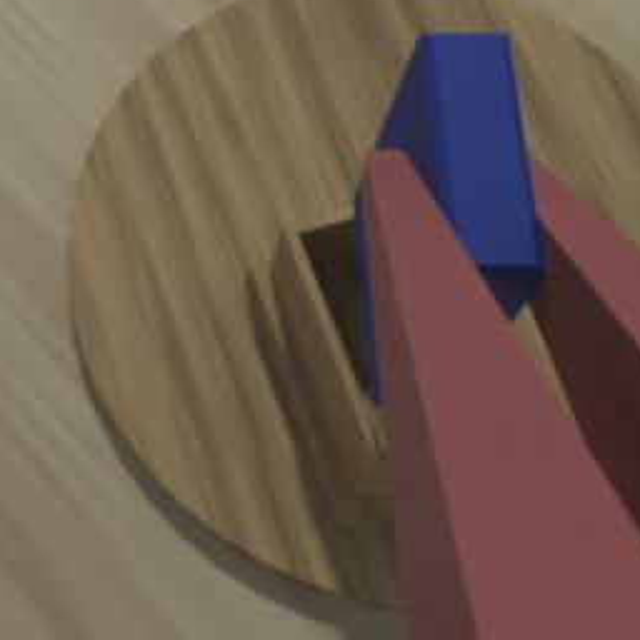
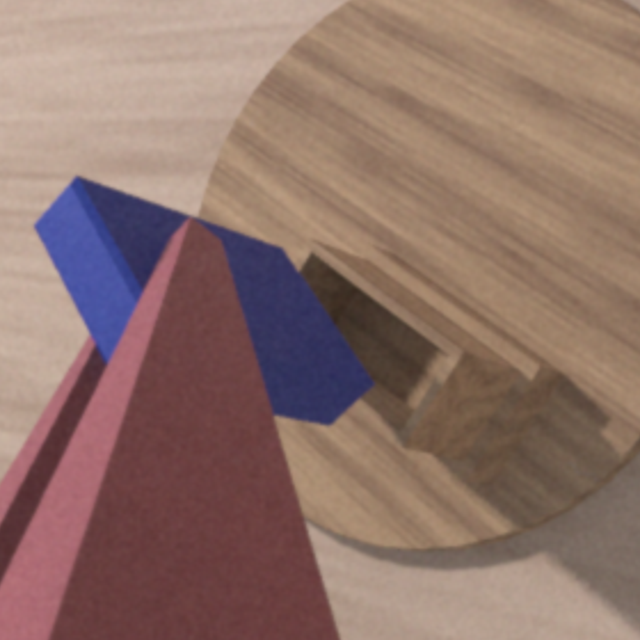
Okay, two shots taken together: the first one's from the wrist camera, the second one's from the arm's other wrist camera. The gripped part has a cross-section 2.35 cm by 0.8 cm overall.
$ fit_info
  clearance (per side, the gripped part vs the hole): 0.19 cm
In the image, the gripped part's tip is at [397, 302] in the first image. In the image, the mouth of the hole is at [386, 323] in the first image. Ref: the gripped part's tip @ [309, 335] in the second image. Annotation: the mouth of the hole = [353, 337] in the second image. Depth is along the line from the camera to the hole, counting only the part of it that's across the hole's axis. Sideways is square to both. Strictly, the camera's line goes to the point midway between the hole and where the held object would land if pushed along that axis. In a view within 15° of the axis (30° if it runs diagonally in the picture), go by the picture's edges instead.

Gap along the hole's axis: 10.5 mm
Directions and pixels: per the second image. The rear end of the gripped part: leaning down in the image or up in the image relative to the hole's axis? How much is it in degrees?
Down, 1°
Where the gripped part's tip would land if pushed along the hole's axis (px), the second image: [355, 348]
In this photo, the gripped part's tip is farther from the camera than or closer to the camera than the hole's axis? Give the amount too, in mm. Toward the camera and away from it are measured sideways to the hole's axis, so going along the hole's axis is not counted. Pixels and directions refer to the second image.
Closer, 0.8 mm
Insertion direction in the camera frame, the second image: [0.67, 0.23, 0.71]
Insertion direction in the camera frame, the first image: [0.01, 0.51, 0.86]
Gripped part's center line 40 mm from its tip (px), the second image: [92, 275]
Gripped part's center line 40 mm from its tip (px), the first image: [482, 147]
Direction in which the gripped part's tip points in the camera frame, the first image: [0.00, 0.49, 0.87]
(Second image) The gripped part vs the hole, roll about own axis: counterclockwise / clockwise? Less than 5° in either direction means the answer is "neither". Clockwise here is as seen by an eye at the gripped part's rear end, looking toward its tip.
Clockwise
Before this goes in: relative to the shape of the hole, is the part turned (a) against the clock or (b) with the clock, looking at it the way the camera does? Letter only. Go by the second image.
b
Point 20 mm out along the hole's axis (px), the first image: [417, 256]
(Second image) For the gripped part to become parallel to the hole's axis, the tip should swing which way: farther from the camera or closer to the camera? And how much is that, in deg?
Closer, 2°
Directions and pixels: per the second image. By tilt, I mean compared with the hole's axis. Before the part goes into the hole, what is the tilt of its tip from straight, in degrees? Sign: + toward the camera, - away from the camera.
-2°
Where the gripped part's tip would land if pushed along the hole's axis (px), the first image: [381, 335]
